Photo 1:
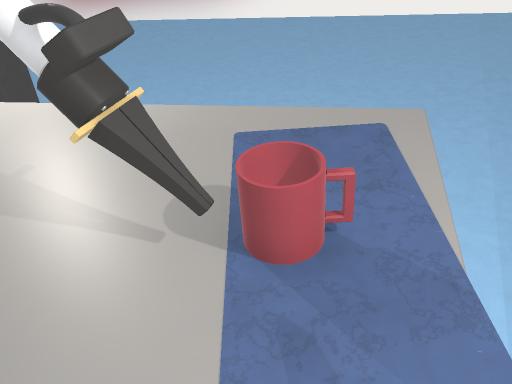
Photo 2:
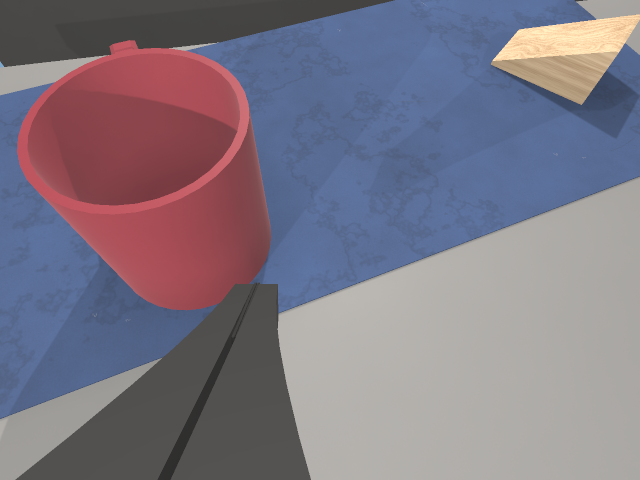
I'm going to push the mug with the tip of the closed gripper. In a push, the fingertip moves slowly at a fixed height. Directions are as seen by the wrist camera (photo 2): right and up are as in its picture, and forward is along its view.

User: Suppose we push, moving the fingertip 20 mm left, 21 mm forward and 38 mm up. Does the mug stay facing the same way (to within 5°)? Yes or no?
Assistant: No

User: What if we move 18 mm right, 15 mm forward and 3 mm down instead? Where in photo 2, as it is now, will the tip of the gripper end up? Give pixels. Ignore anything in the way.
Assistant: (307, 301)

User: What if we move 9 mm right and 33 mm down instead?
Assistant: (281, 386)

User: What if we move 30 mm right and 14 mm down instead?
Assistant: (337, 336)
